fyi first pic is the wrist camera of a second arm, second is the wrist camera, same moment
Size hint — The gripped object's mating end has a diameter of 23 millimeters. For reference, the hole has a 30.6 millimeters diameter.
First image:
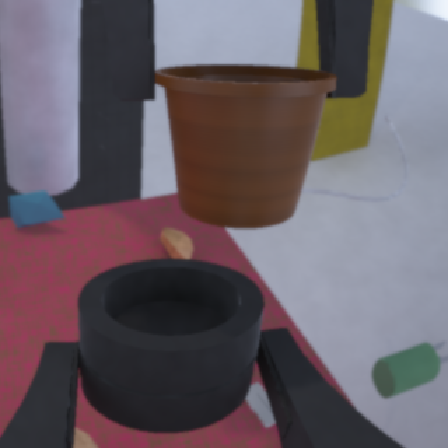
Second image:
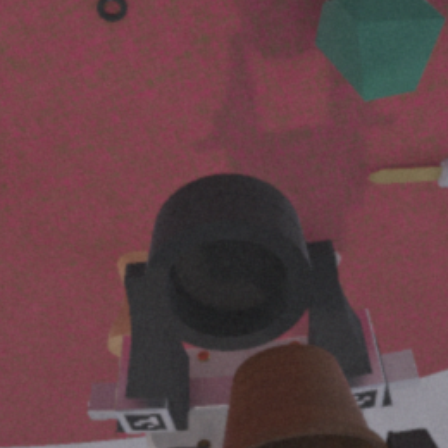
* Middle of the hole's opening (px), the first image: (171, 297)
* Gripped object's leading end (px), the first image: (237, 204)
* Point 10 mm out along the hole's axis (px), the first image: (173, 257)
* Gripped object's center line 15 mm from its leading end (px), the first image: (243, 128)
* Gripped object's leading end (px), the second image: (286, 379)
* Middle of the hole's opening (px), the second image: (228, 291)
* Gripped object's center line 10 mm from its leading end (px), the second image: (291, 416)
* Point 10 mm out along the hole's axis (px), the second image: (229, 318)
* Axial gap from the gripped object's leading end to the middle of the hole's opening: 24 mm
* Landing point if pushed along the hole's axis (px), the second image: (277, 308)
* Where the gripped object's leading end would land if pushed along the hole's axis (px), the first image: (228, 310)

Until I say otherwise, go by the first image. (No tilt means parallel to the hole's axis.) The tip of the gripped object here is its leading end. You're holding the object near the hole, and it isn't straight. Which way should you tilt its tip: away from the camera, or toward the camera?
toward

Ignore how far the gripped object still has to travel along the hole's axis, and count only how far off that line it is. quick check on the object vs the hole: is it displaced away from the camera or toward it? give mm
toward the camera, 5 mm

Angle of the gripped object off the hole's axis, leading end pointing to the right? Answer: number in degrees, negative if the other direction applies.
-2.1

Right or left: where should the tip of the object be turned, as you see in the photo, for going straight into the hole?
right

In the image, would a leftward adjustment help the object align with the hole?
Yes
